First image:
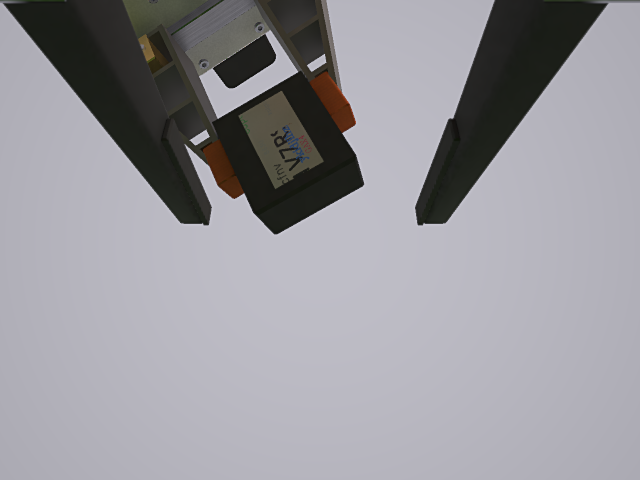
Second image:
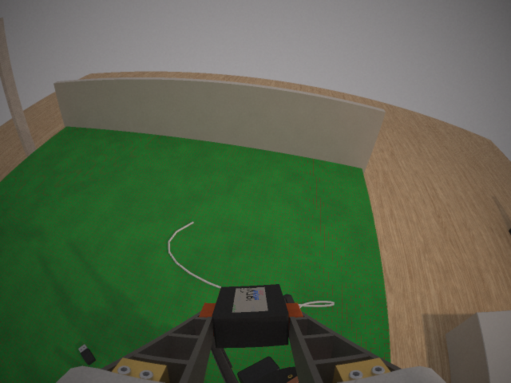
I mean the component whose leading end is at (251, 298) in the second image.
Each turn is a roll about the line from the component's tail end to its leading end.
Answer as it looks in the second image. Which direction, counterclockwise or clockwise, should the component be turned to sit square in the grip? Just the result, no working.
Clockwise
